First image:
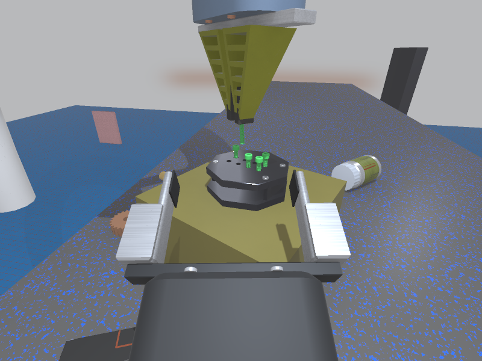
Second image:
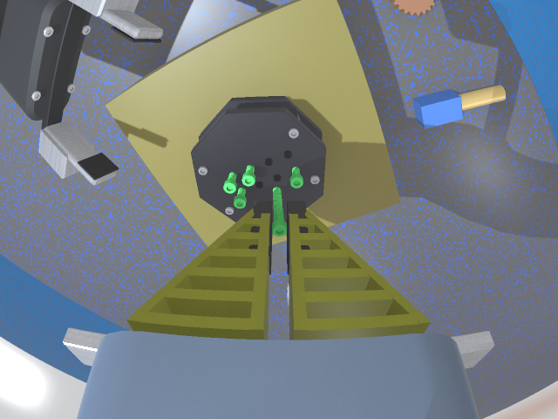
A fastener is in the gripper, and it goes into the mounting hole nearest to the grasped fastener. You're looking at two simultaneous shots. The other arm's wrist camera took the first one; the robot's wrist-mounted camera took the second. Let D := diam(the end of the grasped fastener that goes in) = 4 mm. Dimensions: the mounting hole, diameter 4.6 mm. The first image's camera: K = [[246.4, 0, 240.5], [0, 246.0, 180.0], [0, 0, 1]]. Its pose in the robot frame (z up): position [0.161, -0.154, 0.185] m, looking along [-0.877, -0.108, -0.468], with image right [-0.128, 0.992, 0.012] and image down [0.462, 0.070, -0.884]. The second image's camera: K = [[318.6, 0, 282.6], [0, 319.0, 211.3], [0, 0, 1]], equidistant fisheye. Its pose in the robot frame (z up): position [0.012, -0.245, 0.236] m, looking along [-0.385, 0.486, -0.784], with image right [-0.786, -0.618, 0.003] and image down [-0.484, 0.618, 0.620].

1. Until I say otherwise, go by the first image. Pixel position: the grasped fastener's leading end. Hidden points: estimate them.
[242, 143]

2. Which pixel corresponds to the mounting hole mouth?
[245, 160]

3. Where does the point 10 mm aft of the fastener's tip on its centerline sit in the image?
[241, 132]

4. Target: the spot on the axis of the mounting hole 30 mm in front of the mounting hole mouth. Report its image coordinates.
[245, 127]

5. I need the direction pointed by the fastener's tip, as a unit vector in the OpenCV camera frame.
[0.03, 0.90, 0.44]

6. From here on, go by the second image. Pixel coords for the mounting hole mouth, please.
[277, 177]

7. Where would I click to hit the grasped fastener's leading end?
[276, 190]

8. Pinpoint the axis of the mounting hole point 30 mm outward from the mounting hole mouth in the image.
[276, 214]

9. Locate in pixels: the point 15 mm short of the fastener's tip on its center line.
[278, 209]

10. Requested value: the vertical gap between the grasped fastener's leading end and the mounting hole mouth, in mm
16.0

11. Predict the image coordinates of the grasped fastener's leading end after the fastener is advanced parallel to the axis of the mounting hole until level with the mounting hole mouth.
[277, 172]

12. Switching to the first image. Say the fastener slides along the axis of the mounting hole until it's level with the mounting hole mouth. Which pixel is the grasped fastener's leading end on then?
[242, 160]

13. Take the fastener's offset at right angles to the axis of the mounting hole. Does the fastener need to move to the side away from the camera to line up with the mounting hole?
Yes

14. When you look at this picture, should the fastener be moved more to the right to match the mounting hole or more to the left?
right

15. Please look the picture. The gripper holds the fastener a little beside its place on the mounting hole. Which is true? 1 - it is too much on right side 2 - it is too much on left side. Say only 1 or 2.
2

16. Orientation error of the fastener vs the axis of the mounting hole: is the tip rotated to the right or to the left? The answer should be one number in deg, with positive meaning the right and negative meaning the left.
+2.5

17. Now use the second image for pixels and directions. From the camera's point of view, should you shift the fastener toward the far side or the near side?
The far side

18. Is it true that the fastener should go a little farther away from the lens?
Yes
